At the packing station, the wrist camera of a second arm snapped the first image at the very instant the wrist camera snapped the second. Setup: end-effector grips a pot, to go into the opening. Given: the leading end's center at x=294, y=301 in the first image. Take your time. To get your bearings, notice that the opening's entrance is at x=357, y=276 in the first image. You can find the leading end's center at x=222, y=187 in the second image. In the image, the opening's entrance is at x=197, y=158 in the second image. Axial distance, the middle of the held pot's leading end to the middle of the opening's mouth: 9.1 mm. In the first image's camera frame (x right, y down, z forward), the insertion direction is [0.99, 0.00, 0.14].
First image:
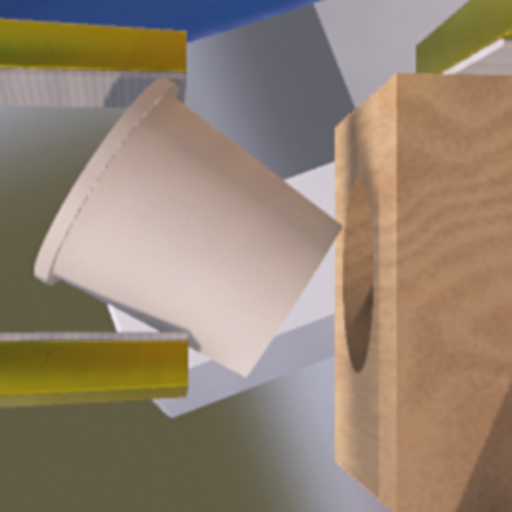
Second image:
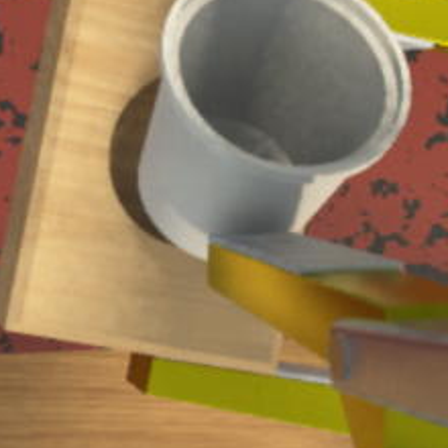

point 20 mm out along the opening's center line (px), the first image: x=214, y=276
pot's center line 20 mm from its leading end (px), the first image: x=171, y=222
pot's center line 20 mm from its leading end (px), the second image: x=262, y=112
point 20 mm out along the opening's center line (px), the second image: x=235, y=164
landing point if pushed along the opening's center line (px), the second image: x=205, y=183
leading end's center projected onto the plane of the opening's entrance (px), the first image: x=359, y=301
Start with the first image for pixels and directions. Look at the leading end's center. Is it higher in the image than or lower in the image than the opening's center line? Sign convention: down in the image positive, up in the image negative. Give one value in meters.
0.0035
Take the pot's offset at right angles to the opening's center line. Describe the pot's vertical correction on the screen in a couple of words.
Move it up
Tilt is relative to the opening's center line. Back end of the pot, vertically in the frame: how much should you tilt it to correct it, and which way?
33°, down
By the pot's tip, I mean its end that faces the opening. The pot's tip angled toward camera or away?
toward
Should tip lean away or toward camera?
away
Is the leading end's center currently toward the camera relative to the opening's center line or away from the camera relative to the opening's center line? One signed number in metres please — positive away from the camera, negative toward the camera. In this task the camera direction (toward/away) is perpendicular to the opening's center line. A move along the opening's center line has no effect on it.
-0.0020
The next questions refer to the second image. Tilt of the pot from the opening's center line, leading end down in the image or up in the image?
down
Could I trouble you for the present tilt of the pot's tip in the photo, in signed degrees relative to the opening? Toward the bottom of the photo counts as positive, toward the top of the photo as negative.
+33°
